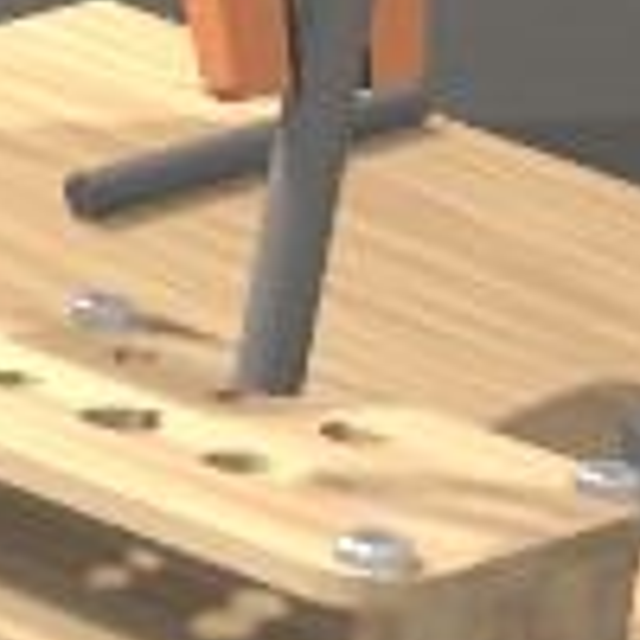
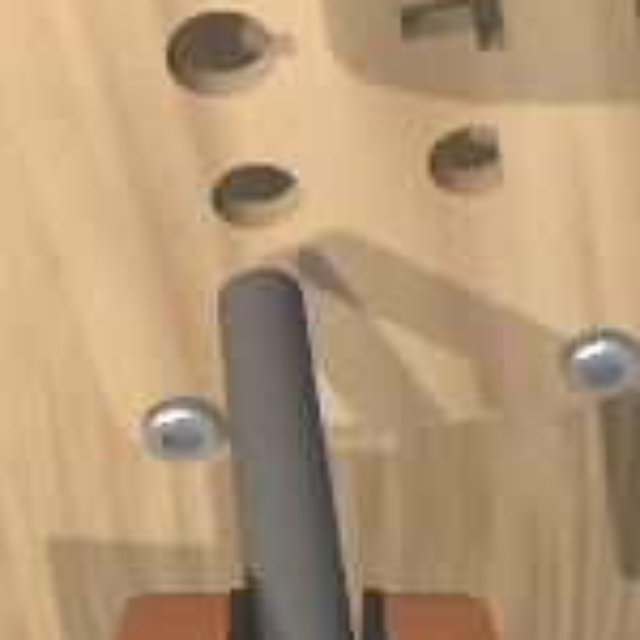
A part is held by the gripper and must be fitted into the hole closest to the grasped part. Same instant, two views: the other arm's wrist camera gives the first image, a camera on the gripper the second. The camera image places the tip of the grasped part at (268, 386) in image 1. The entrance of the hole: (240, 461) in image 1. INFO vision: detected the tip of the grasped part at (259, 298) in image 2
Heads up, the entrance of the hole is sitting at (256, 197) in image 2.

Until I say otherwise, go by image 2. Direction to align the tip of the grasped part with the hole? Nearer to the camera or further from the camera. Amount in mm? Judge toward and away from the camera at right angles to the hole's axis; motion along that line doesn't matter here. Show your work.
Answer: Image 2: tip at (259, 298), hole at (256, 197)
Image 1: tip at (268, 386), hole at (240, 461)
Let g be the gap along the axis, d the offset away from image 2's camera, and s the offset to the right in image 2
s ≈ -0.1 mm
In image 2 it looks 7.2 mm out along the axis: 0.69 g + 0.72 d = 7.2
In image 1 it looks 6.9 mm out along the axis: 0.96 g - 0.22 d + 0.2 s = 6.9
Solving: g = 7.8 mm, d = 2.5 mm
Answer: Nearer, 2.5 mm

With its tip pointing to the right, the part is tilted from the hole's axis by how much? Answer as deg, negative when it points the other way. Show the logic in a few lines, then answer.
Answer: Tip at (259, 298)
20 mm back along its center line: (289, 538)
If it were straight, that would be at (270, 535)
The difference has a component of 18.7 px to the right
At about 15.74 px/mm, that's 18.7 / 15.74 = 1.2 mm
Its back end leans asin(1.2 / 20) = 3° that way, so its tip points to the left
Answer: -3
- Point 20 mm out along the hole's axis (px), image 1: (265, 243)
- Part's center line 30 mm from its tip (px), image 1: (328, 48)
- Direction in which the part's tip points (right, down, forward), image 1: [-0.20, 0.93, 0.31]
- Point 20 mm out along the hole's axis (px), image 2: (266, 408)
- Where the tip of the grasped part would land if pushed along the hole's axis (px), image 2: (256, 222)
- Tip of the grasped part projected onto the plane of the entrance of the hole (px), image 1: (258, 470)

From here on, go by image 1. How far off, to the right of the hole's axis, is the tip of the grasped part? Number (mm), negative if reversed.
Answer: 1.7

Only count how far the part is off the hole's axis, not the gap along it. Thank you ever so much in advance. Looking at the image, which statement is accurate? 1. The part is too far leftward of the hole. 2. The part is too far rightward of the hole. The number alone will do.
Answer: 2
